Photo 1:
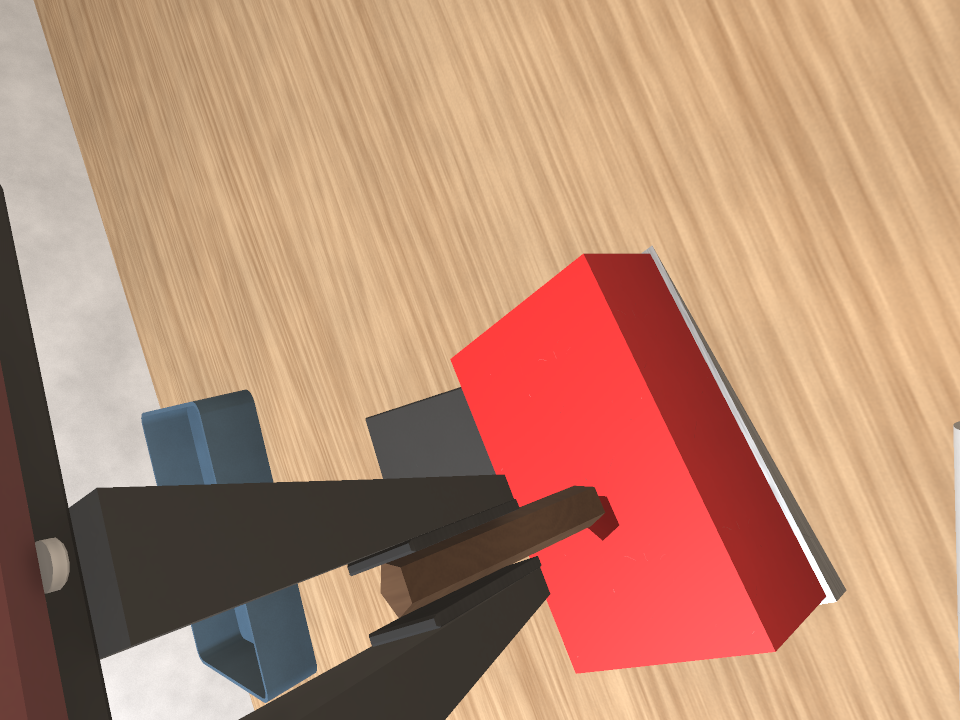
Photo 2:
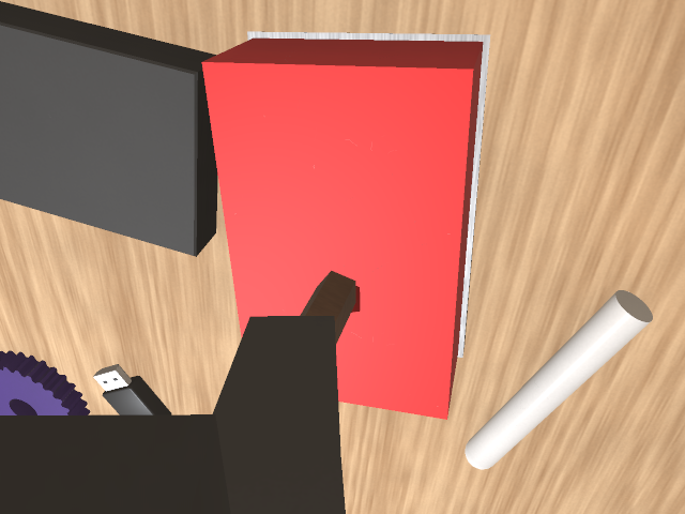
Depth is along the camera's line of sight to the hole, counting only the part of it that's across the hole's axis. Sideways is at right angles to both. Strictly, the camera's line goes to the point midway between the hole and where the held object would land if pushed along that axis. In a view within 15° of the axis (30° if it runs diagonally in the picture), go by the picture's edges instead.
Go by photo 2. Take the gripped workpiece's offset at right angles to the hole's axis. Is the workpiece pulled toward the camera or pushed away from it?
pulled
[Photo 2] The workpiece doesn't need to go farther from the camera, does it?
Yes, it does.
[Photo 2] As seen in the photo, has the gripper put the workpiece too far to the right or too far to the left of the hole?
It has put it too far to the left.
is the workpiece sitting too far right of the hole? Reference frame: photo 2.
no
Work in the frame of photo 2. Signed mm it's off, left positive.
1 mm
